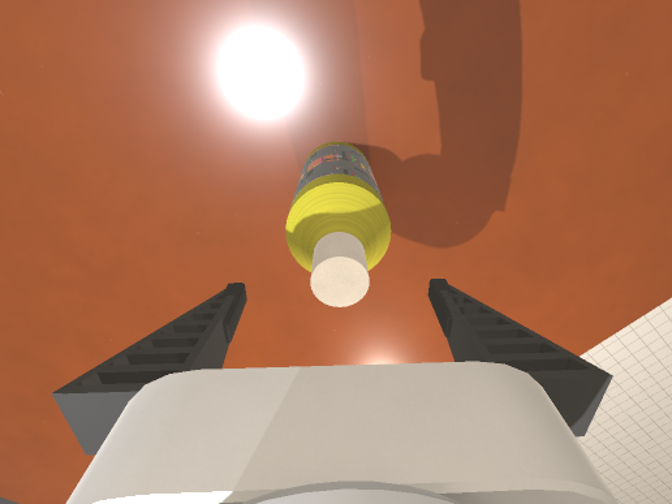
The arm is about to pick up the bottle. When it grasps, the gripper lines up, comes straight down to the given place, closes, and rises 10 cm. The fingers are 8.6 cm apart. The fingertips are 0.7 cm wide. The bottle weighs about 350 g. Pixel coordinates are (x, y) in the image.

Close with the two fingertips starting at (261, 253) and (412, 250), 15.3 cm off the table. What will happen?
It's held firmly, and lifts cleanly.
